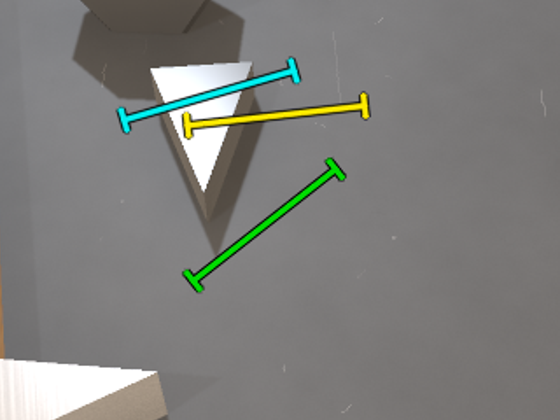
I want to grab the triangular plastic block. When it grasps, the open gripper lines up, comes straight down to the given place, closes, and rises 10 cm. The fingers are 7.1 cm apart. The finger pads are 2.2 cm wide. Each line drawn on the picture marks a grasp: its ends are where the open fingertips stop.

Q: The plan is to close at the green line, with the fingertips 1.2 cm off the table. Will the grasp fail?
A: Yes
